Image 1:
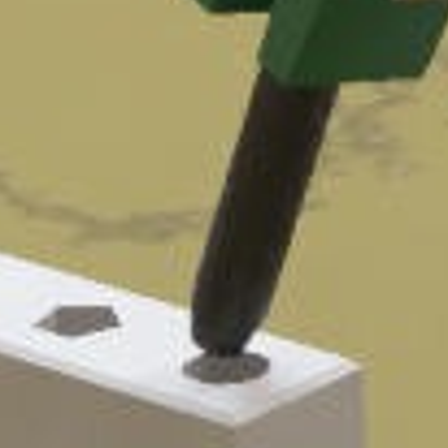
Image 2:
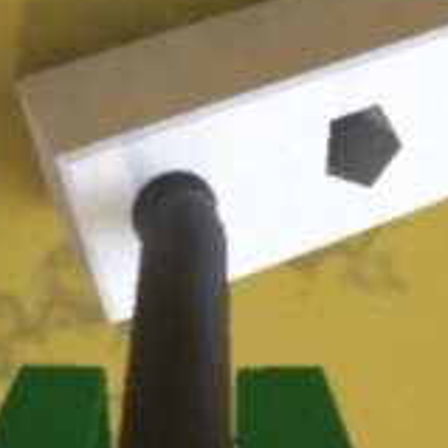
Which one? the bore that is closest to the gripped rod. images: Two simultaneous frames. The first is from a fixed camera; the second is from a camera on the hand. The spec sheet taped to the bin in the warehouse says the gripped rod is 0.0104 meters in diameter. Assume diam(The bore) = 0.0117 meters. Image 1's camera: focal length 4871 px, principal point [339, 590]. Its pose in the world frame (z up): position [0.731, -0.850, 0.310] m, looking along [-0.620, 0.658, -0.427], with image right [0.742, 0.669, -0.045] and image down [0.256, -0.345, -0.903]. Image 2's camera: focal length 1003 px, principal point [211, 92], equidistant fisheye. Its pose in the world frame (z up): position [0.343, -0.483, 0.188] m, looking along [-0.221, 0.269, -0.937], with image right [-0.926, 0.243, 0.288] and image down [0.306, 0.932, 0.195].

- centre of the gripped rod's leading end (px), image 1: [217, 342]
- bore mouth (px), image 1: [226, 366]
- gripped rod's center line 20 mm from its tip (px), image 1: [257, 212]
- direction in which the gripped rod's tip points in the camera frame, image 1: [-0.27, 0.80, 0.53]
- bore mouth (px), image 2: [175, 213]
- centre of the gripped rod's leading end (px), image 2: [185, 214]
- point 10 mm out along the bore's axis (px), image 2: [196, 238]
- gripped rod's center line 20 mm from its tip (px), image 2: [181, 304]
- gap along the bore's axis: 0.35 cm
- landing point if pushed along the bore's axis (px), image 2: [178, 205]
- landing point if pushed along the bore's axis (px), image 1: [218, 367]

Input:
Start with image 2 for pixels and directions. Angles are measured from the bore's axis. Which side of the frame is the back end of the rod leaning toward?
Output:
Left

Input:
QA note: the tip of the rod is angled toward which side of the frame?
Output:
Right

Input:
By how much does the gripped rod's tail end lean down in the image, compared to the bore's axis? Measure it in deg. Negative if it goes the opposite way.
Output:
11
